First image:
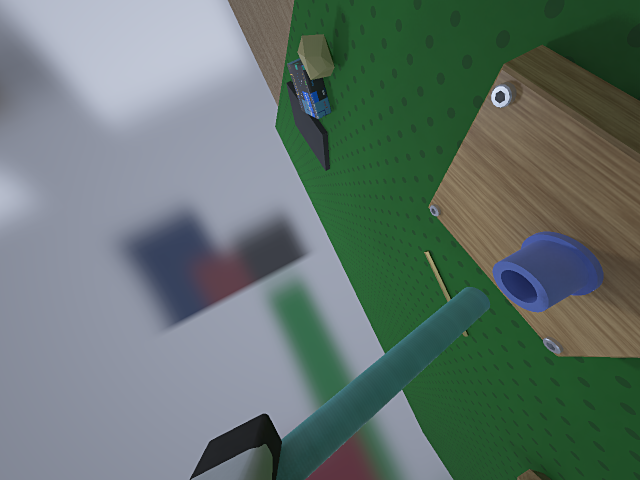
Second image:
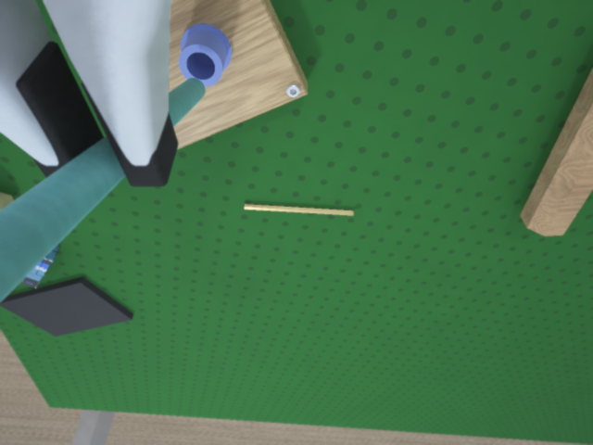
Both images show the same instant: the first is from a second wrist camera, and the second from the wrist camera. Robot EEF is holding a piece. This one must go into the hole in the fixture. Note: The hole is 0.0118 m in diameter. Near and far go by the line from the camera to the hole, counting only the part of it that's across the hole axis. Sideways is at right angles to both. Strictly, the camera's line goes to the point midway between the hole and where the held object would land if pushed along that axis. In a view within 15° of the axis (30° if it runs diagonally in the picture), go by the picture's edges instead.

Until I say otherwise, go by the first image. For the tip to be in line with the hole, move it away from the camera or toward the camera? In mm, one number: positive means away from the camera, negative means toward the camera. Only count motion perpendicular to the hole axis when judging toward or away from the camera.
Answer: -2.7
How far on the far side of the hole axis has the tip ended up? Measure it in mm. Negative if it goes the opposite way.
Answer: 2.7
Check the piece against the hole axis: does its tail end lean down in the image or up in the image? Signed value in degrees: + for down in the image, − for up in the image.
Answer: 8
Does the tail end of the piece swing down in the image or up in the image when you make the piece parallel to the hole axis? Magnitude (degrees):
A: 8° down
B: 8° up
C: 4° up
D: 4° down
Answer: B
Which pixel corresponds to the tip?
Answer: (475, 298)
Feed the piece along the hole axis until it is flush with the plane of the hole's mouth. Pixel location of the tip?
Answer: (506, 281)
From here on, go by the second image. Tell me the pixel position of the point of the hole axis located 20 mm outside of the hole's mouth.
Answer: (192, 90)
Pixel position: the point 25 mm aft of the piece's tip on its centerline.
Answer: (177, 103)
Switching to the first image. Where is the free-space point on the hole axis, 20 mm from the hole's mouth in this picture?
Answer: (465, 316)
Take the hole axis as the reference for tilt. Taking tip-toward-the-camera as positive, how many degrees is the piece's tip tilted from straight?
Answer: -16 degrees
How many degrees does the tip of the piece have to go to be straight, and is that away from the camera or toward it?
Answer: 16°, toward the camera
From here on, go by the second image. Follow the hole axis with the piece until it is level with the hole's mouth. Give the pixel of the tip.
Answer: (199, 75)
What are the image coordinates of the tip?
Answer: (194, 89)
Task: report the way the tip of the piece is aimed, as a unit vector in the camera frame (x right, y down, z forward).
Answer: [0.00, -0.49, 0.87]
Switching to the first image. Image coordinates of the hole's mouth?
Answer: (517, 286)
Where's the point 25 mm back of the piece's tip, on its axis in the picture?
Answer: (425, 342)
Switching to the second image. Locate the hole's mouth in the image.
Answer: (200, 66)
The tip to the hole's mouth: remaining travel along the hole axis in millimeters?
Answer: 12.3 mm
